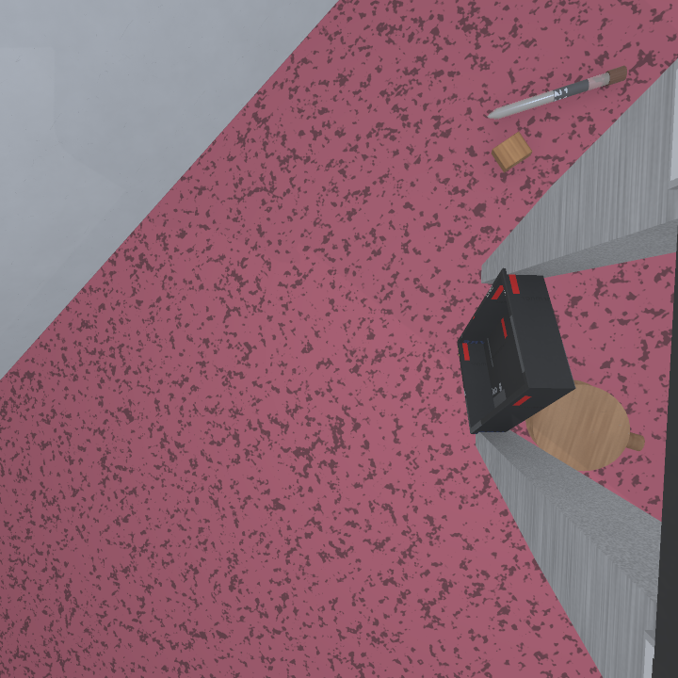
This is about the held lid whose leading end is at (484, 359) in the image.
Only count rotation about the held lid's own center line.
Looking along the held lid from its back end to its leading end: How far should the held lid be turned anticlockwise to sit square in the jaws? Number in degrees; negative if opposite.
30
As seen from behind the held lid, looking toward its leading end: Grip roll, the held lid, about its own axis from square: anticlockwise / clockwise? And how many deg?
30° clockwise
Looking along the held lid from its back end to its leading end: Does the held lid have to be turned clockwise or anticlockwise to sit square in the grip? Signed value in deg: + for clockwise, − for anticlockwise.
-30
